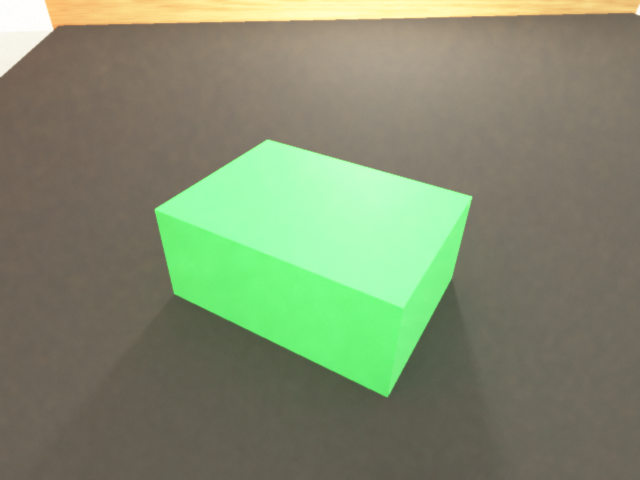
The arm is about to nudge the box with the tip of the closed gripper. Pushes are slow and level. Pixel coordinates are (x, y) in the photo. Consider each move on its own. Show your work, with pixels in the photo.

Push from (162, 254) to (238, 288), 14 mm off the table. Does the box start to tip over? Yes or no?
Center of mass: (317, 247)
The push is 14 mm up, and the edge of the base is 82 mm past the center of mass.
Tipping takes table friction over about 5.9, and most tables have less.
Answer: No

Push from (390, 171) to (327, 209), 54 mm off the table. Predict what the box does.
Center of mass: (317, 247)
Looking along the push, its line passes 3 mm right of the center of mass.
That leaves almost no lever to turn it.
Answer: It slides along with almost no turn.

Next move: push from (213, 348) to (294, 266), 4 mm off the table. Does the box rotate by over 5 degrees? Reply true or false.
Center of mass: (317, 247)
Looking along the push, its line passes 21 mm left of the center of mass.
Pushing on the left turns it clockwise.
Answer: true
